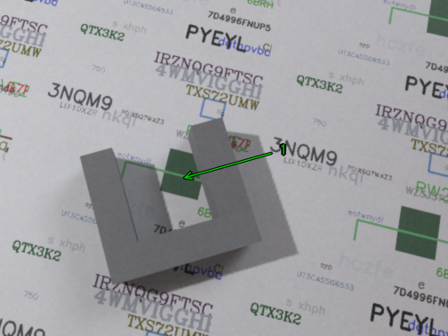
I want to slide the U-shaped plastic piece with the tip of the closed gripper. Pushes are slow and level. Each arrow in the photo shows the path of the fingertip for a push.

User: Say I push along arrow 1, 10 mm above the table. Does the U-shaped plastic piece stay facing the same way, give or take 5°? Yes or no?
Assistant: No

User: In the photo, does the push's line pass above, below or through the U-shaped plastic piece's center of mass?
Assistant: Above it

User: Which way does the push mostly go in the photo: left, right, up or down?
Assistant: left
